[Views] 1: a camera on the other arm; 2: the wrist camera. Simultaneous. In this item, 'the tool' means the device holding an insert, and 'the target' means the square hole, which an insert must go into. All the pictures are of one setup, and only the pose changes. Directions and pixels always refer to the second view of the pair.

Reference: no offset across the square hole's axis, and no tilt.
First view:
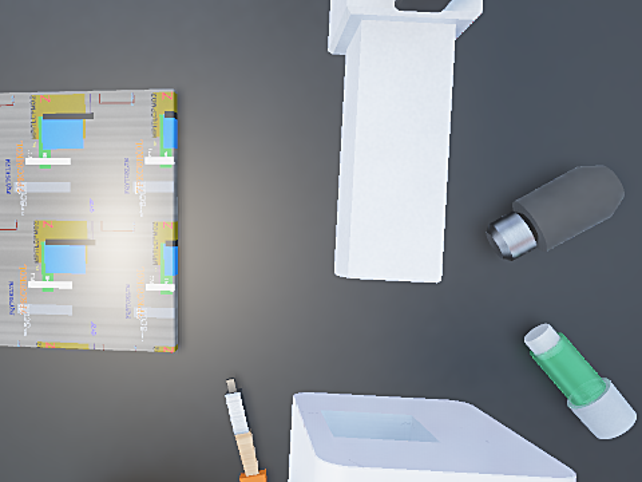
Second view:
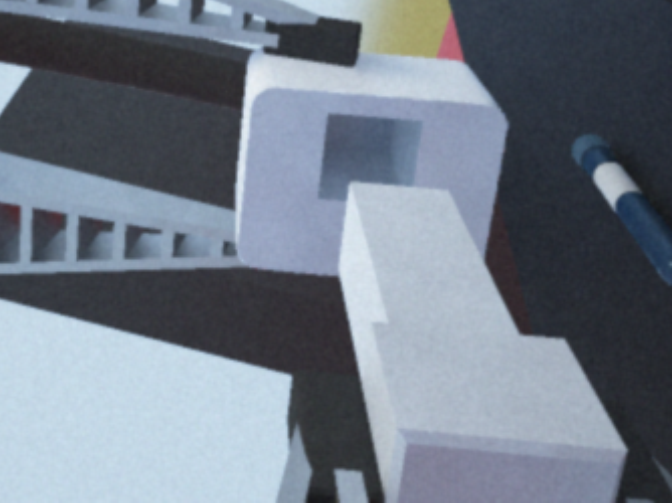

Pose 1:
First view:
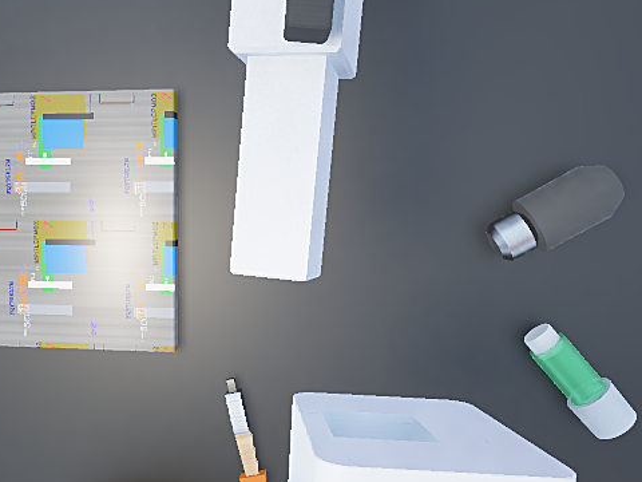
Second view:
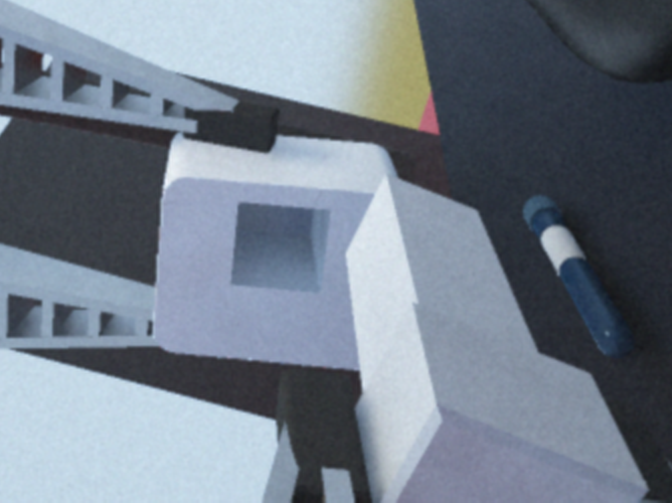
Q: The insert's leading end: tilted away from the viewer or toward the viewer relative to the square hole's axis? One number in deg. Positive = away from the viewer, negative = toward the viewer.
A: -1

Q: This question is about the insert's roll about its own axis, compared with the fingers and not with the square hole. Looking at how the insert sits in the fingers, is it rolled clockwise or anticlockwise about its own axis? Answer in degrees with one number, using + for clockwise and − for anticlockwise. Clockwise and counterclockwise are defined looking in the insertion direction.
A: 17

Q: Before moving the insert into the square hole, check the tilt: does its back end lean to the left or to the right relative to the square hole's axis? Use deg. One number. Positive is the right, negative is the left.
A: -3

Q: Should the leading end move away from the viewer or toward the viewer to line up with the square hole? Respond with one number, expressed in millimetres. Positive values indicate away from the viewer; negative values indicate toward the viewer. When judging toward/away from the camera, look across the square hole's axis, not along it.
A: 13

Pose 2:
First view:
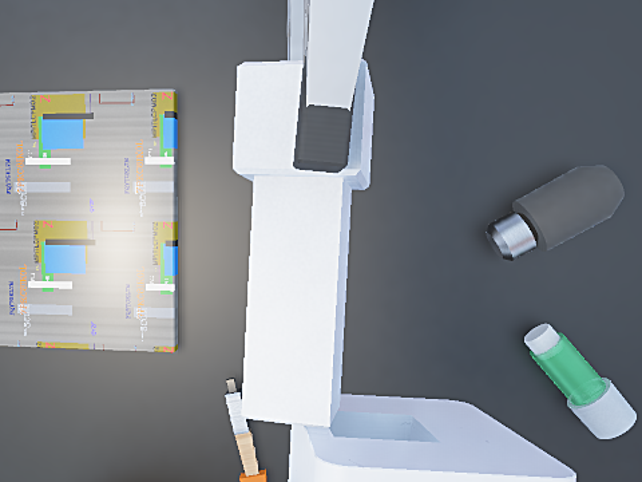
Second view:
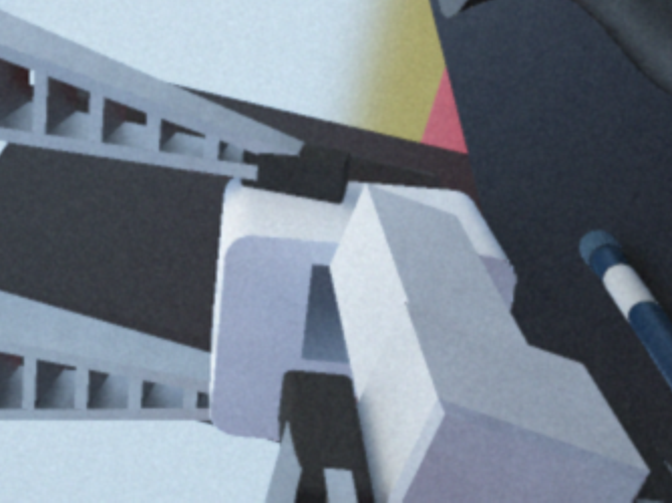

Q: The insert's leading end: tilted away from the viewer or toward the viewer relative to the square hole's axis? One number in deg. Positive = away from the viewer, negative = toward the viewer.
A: 0

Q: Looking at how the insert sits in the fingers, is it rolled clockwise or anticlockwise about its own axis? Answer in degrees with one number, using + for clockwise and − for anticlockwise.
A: 15

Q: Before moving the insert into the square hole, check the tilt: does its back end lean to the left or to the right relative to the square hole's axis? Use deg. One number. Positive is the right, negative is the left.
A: 0

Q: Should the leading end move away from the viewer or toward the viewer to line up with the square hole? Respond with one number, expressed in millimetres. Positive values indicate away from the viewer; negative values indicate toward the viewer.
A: 14

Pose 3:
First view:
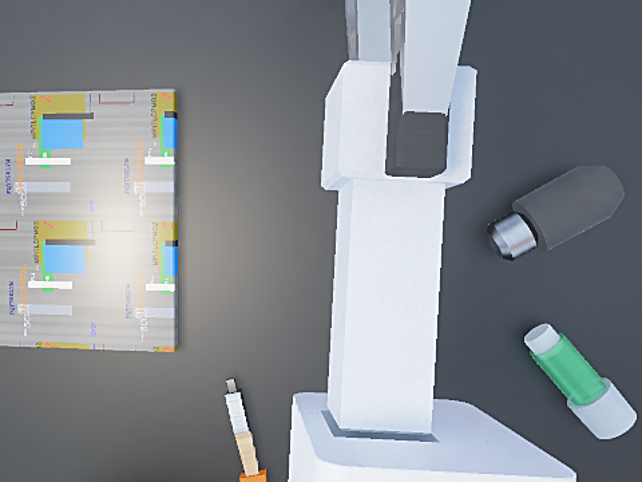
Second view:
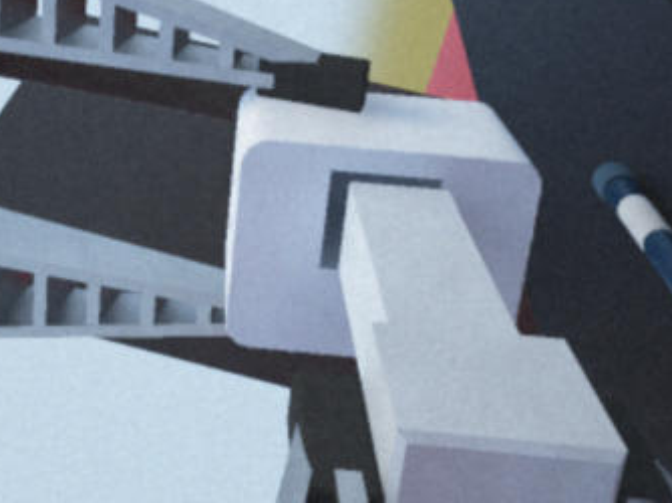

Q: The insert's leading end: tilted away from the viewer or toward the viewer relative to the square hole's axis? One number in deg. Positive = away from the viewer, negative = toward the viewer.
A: 0

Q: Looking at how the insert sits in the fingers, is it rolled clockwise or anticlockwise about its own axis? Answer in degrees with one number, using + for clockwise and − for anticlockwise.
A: 0

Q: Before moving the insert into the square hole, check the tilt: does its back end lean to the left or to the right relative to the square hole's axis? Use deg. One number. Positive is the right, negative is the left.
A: 0

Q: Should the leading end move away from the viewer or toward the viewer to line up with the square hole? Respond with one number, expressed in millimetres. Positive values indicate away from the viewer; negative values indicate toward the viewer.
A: -1

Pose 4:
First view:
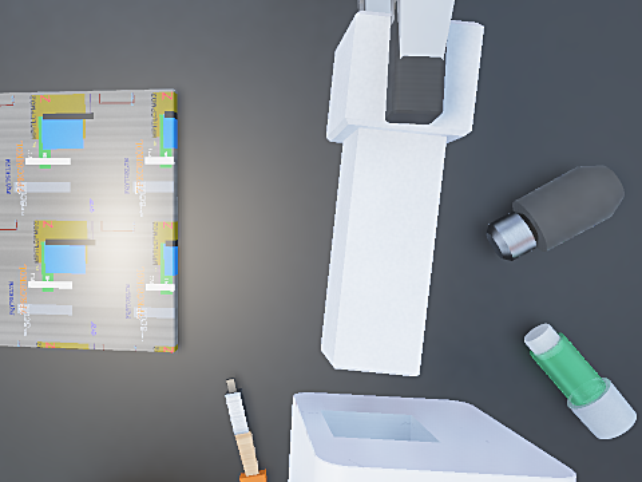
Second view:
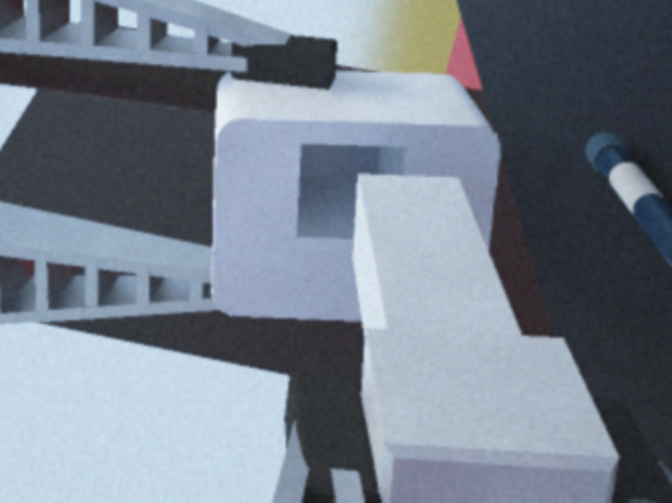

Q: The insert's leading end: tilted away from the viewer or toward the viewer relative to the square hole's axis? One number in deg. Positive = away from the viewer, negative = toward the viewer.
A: -2

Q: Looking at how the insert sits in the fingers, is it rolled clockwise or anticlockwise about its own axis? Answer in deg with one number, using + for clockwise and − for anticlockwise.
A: -4

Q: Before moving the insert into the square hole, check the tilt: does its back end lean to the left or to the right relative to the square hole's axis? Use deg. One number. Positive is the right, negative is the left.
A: -3
